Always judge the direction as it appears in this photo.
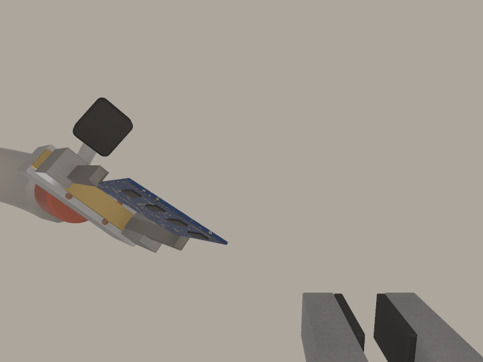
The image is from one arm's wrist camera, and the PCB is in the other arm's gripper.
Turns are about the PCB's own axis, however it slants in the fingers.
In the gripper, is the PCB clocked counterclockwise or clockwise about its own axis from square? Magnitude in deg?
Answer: 5 degrees counterclockwise
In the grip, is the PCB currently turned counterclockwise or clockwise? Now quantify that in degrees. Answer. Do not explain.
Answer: 5 degrees counterclockwise
